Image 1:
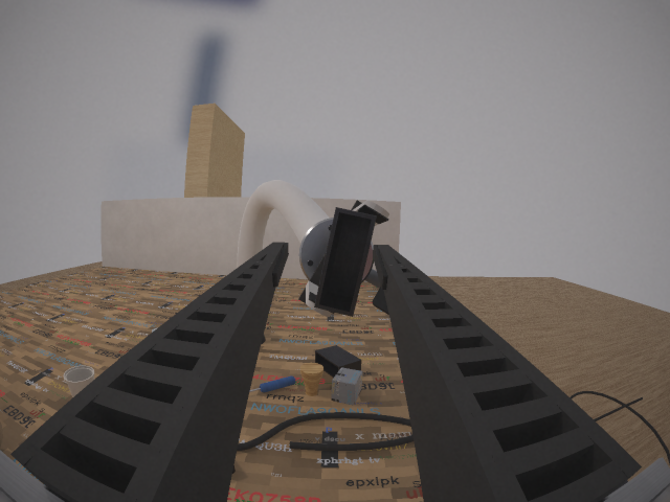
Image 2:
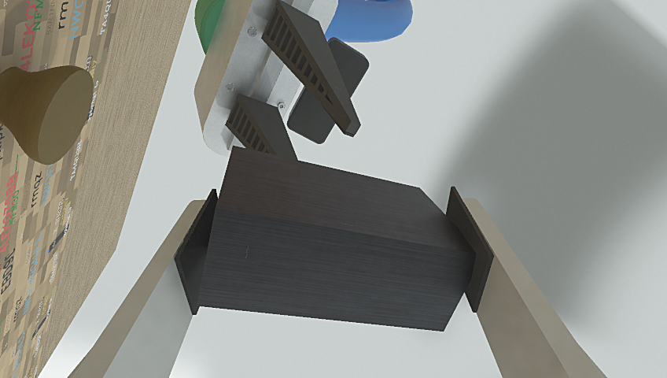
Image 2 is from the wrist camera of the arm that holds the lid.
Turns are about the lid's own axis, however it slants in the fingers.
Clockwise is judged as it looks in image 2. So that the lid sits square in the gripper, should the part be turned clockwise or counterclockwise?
counterclockwise
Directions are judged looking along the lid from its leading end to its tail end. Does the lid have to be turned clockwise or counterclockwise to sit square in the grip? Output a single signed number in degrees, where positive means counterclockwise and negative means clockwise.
-17
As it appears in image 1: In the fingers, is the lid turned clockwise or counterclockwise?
counterclockwise
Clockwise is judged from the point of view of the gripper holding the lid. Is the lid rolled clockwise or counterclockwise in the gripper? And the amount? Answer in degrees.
clockwise, 17°
